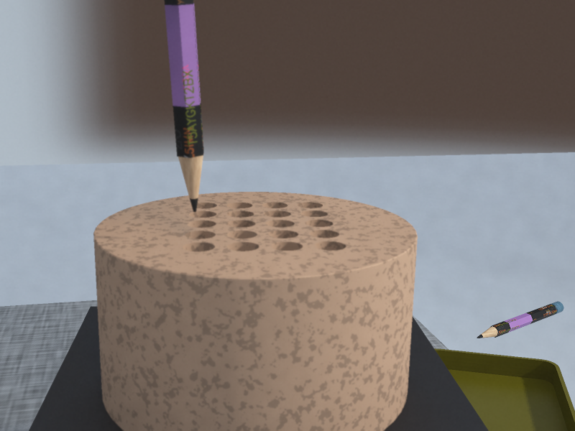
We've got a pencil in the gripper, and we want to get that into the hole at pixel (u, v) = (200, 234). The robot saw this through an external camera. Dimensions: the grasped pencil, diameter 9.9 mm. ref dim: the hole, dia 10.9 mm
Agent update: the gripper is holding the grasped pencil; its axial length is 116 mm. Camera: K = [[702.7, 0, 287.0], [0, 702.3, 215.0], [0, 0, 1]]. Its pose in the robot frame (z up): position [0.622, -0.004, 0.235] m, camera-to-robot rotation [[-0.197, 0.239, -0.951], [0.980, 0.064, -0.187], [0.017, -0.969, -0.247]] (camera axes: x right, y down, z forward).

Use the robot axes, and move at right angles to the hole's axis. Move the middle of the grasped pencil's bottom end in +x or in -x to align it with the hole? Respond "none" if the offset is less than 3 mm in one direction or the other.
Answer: -x
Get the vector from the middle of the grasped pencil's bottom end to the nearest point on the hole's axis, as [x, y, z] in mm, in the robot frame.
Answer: [-9.4, -1.3, 0.0]
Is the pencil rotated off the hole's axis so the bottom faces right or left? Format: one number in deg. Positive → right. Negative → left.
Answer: 3
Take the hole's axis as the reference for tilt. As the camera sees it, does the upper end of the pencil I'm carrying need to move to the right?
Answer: Yes
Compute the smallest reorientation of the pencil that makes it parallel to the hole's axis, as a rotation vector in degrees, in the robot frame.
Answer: [-1, -8, 0]
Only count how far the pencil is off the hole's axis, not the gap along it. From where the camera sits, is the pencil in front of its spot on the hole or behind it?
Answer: in front
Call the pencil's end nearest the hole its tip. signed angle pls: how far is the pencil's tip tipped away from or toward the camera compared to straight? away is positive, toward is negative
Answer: +7°
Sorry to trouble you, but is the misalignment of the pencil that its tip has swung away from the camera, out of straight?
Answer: Yes
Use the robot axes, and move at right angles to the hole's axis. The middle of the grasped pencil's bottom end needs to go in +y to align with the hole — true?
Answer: no
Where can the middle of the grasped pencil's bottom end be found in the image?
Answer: [194, 211]
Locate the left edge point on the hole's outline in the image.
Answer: [184, 235]
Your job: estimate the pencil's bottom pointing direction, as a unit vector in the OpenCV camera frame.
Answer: [0.02, 0.93, 0.37]
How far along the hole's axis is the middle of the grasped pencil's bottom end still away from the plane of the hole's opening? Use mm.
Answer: 11 mm
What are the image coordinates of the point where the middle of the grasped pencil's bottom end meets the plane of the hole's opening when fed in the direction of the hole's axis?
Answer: [195, 242]
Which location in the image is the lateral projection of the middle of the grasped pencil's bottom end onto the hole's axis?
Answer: [199, 205]
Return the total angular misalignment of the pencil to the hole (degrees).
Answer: 8°
